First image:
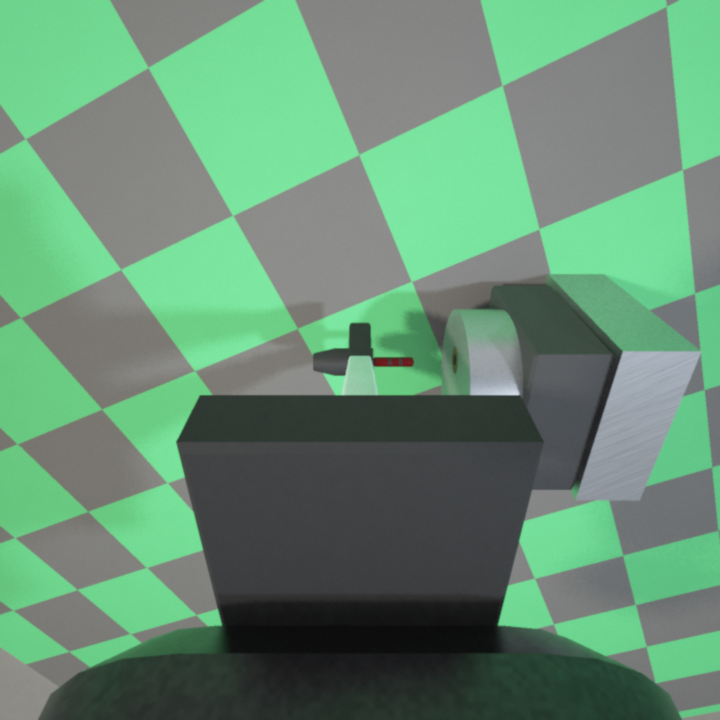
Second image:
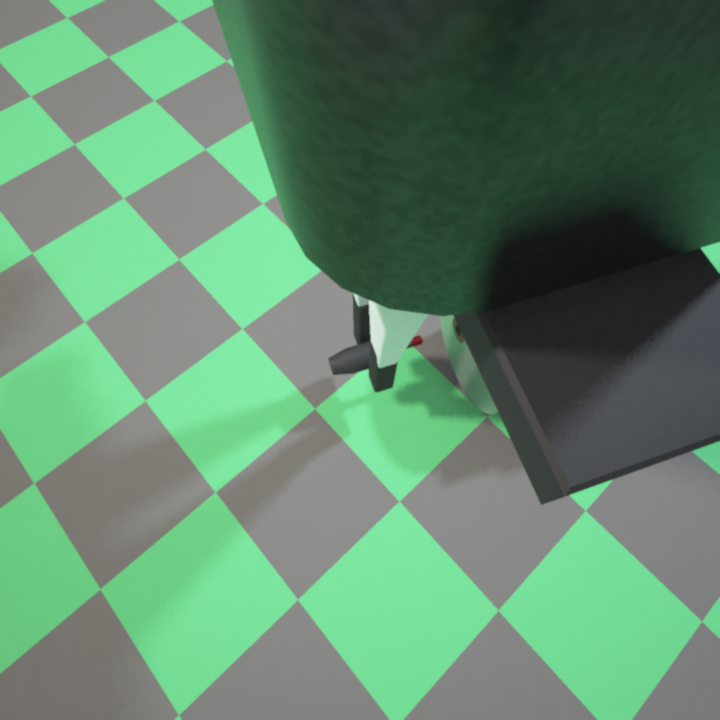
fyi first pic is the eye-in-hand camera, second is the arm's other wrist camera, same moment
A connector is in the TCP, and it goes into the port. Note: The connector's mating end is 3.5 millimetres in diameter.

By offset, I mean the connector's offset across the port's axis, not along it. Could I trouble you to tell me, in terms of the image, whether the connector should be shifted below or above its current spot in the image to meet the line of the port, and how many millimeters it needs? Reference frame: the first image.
Above, 0.7 mm

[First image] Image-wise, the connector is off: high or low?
Low

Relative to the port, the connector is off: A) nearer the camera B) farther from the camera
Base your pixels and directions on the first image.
A

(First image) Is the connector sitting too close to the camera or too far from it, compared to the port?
Too close
